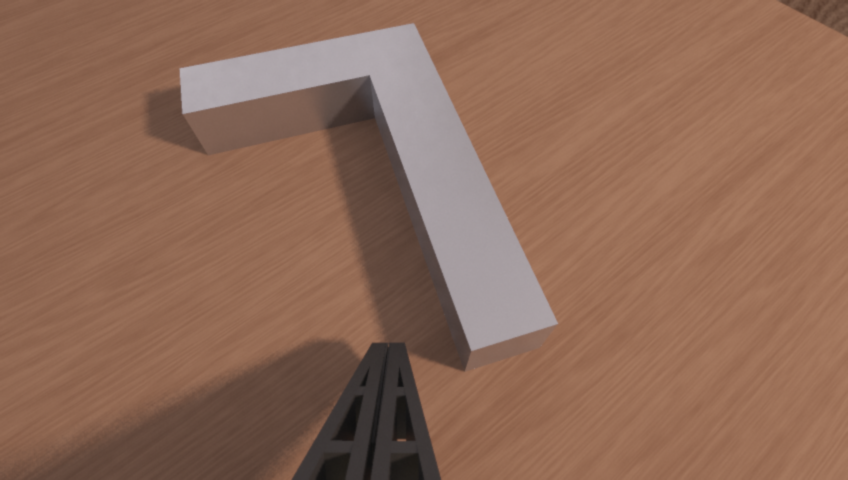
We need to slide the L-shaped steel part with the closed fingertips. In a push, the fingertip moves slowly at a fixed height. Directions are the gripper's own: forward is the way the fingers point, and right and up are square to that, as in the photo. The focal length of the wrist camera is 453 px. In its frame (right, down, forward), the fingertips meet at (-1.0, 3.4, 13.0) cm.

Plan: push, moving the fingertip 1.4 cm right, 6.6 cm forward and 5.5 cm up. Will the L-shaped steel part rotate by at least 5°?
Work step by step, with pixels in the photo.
The push goes from (388, 356) to (435, 132).
In the photo, it goes mostly up.
The center of mass is at (380, 143). Projected to the push's height, it's at (379, 138).
The push's line passes right of the center of mass.
Pushing up, right of the center of mass, turns it counterclockwise.
Answer: Yes
